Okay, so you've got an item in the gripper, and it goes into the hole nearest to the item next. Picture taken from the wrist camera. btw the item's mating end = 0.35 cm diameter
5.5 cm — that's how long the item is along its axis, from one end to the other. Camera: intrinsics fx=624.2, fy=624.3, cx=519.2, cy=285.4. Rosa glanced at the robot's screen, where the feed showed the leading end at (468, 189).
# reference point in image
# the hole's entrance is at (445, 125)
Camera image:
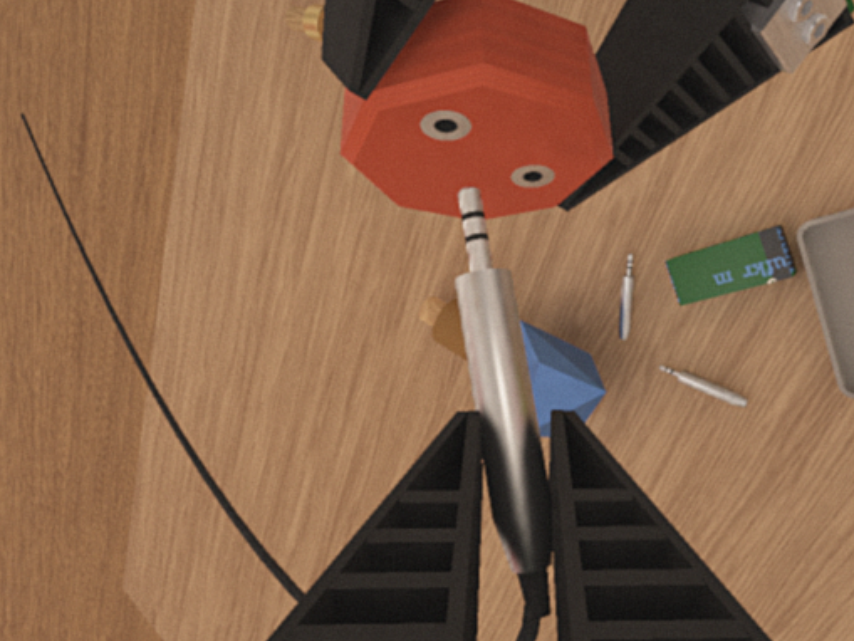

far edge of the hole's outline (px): (446, 132)
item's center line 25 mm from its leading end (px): (495, 349)
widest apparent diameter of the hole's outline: 24 px
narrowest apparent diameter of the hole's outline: 14 px
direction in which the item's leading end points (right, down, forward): [-0.17, -0.96, 0.22]
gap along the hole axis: 12.0 mm
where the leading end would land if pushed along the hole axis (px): (467, 123)
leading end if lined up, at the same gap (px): (445, 191)

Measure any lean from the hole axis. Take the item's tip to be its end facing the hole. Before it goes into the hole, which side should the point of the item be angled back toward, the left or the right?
It should be angled back toward the right.

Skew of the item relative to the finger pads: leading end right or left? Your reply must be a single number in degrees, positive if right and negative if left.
-9

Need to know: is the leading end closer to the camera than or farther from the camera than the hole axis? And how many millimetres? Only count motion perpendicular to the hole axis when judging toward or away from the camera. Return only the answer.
0.8 mm closer

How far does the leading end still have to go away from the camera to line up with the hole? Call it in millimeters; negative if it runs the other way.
0.8

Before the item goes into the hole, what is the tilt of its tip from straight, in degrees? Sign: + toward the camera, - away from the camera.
+7°

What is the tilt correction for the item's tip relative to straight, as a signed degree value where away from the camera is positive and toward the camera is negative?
+7°
